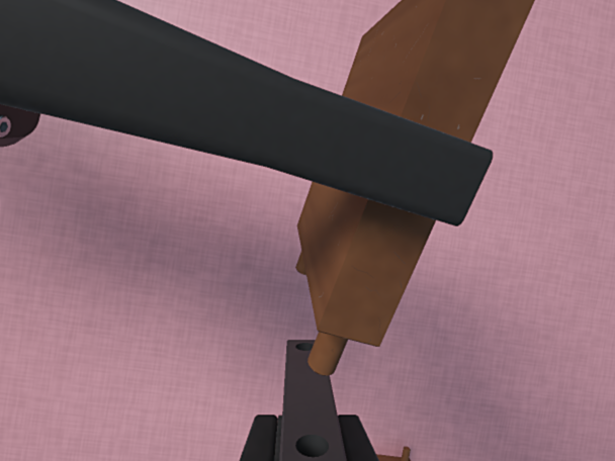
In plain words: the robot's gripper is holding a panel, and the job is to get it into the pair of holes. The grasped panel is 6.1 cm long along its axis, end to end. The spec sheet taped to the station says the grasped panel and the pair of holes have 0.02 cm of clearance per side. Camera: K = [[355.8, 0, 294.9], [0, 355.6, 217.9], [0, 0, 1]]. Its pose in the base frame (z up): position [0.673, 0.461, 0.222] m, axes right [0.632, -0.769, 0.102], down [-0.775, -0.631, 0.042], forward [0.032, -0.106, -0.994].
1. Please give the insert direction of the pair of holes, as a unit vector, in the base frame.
[-0.77, -0.64, 0.00]

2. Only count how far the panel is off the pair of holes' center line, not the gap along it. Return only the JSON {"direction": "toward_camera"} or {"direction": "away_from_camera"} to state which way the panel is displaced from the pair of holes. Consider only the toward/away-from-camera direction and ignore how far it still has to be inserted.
{"direction": "away_from_camera"}

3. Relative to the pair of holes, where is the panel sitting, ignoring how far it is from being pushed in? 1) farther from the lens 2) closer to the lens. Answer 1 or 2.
1

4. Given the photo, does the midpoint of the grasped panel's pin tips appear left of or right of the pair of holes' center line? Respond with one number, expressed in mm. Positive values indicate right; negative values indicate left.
0.4

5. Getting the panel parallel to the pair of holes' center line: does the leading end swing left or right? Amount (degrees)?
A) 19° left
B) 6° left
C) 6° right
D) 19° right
D

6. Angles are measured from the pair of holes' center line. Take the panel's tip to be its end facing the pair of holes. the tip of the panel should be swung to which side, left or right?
right

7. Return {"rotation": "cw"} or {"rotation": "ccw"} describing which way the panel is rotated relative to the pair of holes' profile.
{"rotation": "ccw"}

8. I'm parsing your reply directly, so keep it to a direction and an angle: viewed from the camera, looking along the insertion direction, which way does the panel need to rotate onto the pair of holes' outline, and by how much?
clockwise 5°

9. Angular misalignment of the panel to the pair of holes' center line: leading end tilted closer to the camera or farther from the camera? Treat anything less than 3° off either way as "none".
Farther

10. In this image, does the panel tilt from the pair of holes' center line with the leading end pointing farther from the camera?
Yes

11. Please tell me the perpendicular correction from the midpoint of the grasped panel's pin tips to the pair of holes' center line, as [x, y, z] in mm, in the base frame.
[-0.6, 0.7, 3.7]

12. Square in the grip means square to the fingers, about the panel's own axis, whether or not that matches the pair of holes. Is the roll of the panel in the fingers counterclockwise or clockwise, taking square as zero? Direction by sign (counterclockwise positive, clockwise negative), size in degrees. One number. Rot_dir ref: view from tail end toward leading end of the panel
1

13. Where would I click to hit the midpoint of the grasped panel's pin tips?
[309, 308]

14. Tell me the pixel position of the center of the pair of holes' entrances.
[307, 383]

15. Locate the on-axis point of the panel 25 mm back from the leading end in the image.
[350, 201]

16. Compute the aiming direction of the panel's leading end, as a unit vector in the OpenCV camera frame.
[-0.31, 0.92, 0.25]

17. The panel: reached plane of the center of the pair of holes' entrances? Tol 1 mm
No

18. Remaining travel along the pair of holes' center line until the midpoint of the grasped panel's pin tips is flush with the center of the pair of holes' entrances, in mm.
14.6 mm

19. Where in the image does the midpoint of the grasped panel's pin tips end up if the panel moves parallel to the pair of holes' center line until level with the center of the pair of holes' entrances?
[309, 374]

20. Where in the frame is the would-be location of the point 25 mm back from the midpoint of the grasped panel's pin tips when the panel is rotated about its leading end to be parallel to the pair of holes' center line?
[310, 193]
